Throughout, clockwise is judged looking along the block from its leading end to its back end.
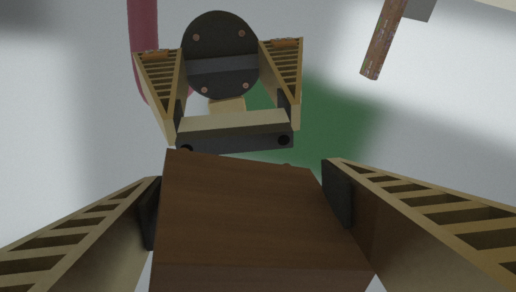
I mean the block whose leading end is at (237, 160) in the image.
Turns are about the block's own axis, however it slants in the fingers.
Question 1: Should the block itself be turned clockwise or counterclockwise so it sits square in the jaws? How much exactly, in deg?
20 degrees clockwise

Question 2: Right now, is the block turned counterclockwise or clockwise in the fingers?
Counterclockwise
